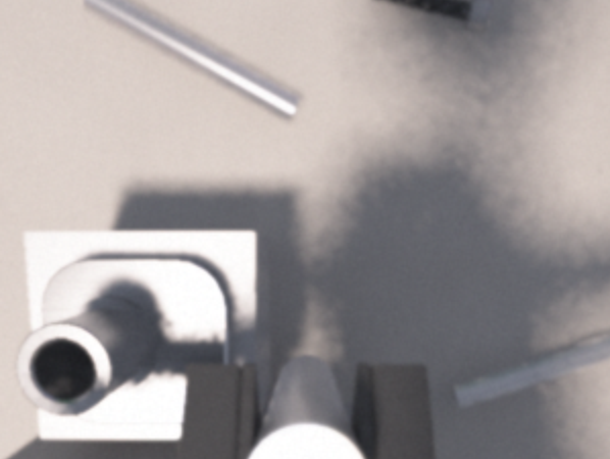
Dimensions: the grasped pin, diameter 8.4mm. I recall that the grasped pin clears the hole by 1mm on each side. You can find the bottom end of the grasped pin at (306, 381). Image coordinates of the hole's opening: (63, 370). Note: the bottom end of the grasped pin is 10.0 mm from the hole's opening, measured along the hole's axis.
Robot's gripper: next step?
Tilt the grasped pin's rear end 4° toward the bottom of the picture, pivoting on its leading end. Shift the grasped pin 41.2 mm to the left. Then push it straight in.

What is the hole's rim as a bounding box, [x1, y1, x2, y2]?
[32, 340, 94, 400]

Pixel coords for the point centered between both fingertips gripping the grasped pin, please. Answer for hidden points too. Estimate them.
(306, 396)

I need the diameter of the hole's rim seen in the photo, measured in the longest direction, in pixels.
64

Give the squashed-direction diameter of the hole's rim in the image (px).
59

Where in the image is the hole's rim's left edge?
(32, 370)

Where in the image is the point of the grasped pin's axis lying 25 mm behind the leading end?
(306, 403)

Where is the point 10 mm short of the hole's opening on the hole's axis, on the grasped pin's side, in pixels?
(42, 381)

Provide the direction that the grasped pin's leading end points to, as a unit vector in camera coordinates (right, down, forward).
[0.00, -0.15, 0.99]

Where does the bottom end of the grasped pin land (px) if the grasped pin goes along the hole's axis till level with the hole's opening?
(306, 370)

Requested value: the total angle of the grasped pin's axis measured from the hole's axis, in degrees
4

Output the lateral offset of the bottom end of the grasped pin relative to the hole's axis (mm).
41.2
